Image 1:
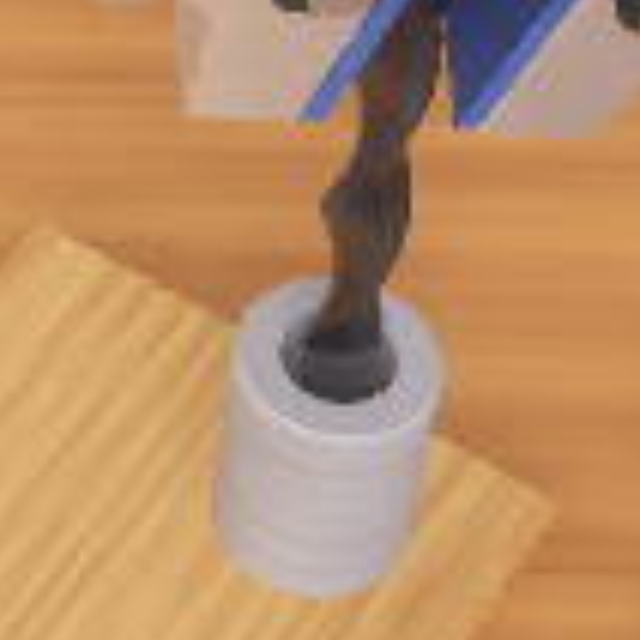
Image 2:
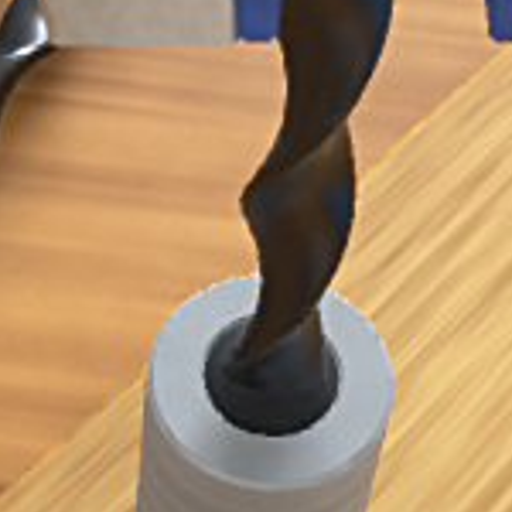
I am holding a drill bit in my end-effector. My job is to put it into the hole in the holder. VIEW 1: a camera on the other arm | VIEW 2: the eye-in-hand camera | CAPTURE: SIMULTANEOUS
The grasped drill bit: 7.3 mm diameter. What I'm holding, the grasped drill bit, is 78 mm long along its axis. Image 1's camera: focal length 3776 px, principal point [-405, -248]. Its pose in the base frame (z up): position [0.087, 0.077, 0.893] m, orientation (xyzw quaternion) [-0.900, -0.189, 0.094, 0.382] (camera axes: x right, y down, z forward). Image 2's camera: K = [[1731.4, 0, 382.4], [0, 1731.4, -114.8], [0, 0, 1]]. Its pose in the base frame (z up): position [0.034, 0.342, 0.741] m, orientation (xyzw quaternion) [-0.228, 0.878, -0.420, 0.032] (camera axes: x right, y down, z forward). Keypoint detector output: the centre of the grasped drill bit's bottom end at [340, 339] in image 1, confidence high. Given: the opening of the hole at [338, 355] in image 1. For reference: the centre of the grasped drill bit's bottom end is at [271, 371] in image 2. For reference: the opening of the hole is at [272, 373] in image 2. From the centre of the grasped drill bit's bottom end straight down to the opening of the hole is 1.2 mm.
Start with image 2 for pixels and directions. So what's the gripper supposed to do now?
It's lined up and straight, so slide it straight in.
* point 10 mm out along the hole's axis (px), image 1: [352, 280]
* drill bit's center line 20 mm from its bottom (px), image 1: [369, 185]
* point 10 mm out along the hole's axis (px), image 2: [286, 287]
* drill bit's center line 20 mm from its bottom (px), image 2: [300, 186]
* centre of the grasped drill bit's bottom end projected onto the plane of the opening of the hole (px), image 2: [269, 382]
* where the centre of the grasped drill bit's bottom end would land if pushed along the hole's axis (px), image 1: [338, 348]
